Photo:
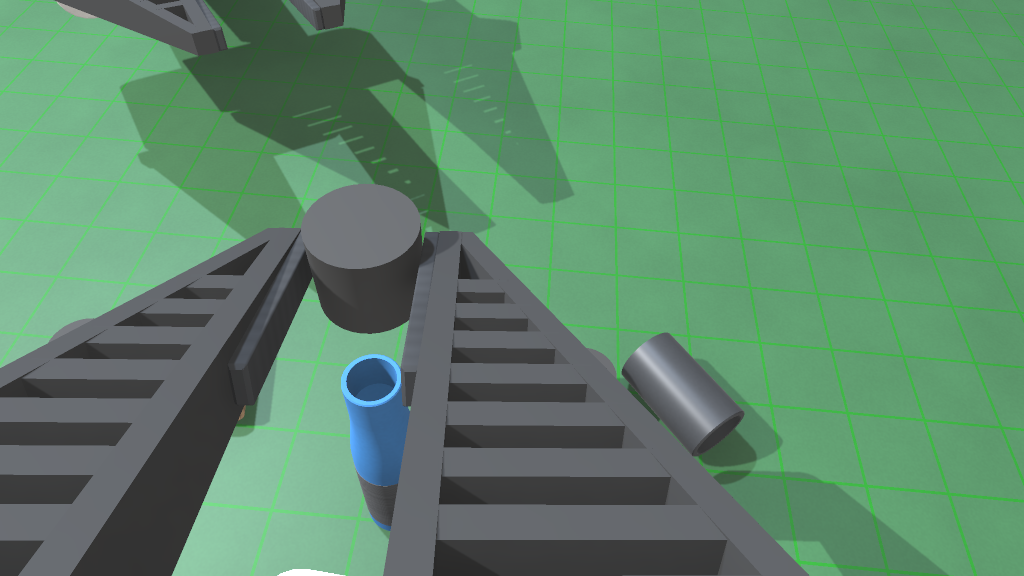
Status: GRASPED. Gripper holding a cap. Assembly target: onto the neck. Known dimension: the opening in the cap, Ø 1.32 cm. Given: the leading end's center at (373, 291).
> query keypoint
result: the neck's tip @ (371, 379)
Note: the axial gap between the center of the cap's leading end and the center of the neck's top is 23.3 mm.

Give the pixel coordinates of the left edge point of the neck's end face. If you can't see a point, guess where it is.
(340, 385)
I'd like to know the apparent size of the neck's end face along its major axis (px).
63 px
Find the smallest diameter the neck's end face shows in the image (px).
52 px
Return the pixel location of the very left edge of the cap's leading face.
(320, 301)
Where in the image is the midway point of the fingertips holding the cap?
(372, 246)
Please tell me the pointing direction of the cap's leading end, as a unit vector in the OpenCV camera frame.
[-0.05, 0.62, 0.78]
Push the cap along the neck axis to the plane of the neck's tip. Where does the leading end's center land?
(387, 368)
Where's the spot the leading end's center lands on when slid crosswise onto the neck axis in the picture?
(355, 302)
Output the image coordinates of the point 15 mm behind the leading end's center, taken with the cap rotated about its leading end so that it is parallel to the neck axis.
(361, 227)
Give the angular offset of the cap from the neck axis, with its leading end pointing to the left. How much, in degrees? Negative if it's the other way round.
0
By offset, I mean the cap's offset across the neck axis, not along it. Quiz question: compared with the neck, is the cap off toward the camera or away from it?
Away from it
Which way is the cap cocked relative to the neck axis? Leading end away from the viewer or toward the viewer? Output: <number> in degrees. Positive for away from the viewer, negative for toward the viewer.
0
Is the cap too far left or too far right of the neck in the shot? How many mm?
Right, 3 mm
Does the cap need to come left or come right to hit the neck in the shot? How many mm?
Left, 3 mm
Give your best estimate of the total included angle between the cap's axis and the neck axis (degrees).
0°
